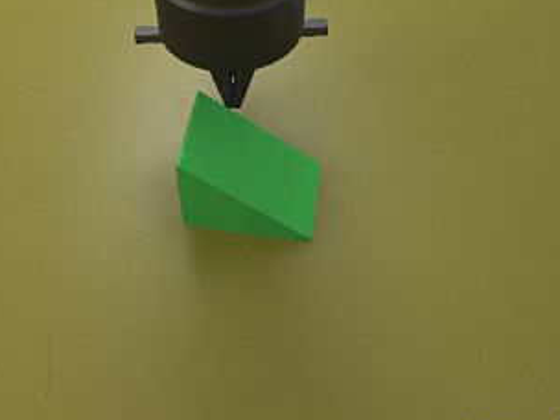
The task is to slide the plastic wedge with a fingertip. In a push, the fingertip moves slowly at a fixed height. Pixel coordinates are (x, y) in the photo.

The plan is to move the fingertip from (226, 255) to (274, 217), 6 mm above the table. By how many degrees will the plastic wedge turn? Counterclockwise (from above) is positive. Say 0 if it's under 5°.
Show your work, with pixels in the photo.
In the photo, it goes mostly right.
The center of mass is at (235, 173). Projected to the push's height, it's at (235, 185).
The push's line passes below the center of mass.
Pushing right, below the center of mass, turns it counterclockwise.
Answer: 21
